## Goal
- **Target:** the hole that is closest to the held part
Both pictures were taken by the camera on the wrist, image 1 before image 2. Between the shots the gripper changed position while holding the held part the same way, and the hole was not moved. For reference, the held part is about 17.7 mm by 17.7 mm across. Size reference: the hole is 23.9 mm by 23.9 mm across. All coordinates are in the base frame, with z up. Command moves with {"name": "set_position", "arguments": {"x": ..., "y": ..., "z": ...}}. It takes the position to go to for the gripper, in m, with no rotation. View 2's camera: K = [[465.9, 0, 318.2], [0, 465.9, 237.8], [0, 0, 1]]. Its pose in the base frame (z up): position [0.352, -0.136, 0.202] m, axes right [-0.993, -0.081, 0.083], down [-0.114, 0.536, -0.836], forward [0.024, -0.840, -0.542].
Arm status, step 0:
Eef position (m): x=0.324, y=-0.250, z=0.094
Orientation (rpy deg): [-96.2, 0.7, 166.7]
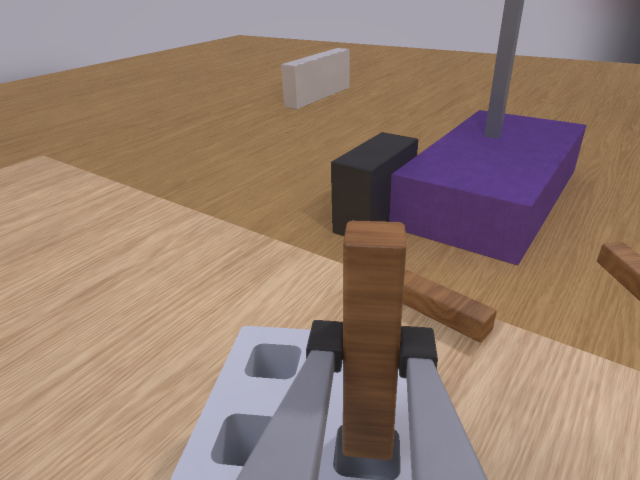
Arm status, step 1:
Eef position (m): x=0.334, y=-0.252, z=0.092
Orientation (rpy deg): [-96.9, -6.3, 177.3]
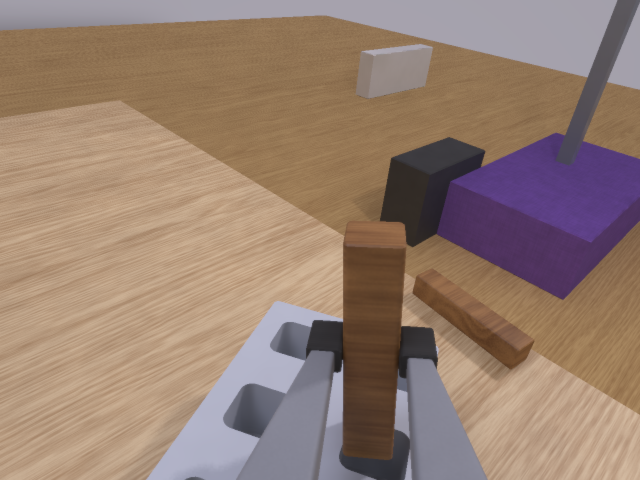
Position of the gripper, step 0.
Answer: x=0.324, y=-0.250, z=0.094
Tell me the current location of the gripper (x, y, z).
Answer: x=0.334, y=-0.252, z=0.092
